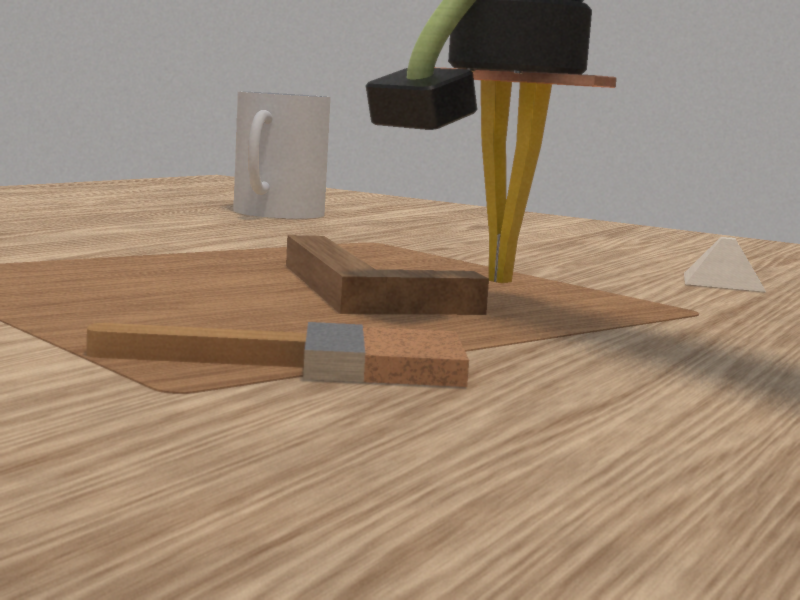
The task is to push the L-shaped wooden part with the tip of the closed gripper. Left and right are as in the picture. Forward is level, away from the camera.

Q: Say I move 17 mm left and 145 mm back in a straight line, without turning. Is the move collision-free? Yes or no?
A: No
